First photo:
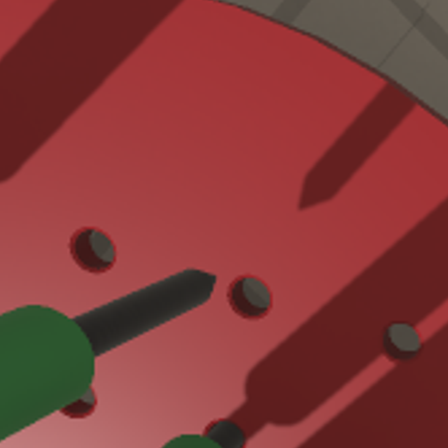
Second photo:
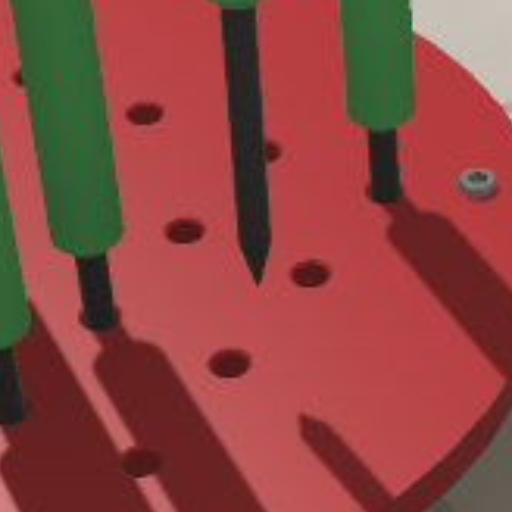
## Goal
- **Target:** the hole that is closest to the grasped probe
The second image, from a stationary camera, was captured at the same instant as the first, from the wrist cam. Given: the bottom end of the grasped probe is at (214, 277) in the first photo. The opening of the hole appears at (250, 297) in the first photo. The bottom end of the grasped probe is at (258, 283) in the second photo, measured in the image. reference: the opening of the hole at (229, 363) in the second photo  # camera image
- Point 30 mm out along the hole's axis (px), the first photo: (170, 354)
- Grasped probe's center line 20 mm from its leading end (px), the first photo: (130, 316)
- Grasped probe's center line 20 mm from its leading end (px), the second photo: (246, 121)
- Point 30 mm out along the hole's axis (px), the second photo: (205, 145)
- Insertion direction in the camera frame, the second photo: [-0.01, 0.75, 0.66]
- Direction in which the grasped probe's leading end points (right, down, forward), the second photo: [-0.01, 0.82, 0.57]
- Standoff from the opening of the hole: 11.9 mm
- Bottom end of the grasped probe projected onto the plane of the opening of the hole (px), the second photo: (266, 365)
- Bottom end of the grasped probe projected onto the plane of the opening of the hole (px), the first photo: (243, 260)
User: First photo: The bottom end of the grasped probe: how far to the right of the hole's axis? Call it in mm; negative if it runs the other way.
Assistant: -0.2
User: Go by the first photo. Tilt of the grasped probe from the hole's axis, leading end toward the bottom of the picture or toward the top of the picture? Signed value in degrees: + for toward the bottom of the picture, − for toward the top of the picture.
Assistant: -1
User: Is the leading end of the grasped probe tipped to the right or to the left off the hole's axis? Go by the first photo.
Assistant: Right
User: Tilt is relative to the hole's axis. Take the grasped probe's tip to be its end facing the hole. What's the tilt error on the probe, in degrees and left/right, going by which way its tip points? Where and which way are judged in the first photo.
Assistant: 6° right
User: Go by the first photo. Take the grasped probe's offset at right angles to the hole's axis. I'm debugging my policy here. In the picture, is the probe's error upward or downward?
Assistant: Upward
